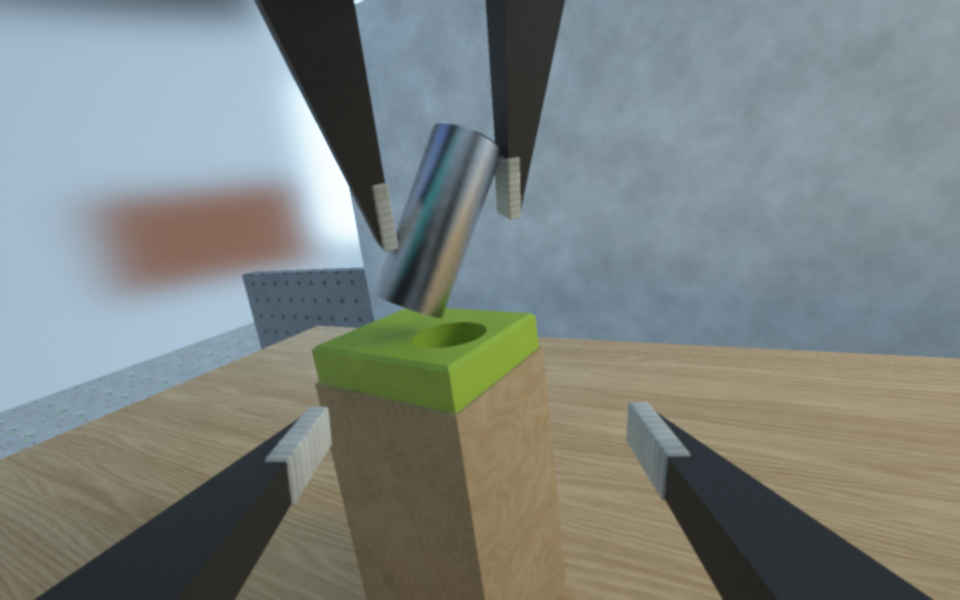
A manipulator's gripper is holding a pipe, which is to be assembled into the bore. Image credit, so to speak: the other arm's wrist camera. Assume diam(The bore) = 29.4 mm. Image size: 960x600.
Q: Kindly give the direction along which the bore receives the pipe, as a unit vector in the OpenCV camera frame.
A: [0.13, 0.96, 0.24]
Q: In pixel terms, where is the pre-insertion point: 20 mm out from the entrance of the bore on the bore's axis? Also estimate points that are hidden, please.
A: (442, 284)
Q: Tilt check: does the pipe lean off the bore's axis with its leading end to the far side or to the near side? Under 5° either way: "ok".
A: near side
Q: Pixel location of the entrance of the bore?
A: (449, 334)
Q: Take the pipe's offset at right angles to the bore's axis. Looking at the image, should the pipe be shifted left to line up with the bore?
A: No
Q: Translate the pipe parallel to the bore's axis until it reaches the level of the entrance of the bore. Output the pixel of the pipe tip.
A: (413, 336)
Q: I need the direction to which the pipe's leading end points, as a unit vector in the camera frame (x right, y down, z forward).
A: [-0.34, 0.94, 0.02]
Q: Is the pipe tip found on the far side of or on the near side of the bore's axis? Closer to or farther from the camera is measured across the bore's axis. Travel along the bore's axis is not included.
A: far side
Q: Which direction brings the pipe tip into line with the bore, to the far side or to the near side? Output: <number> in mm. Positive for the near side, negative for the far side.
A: 5.5
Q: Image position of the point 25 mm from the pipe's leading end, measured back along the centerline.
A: (429, 245)
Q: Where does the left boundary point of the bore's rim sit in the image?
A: (412, 340)
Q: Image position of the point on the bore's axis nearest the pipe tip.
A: (444, 302)
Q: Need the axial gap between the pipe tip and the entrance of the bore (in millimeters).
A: 12.8
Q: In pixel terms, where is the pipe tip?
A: (407, 305)
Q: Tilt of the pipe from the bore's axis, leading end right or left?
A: left
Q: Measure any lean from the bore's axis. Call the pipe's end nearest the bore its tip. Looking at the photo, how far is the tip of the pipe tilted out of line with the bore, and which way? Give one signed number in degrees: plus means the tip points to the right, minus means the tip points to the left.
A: -29°
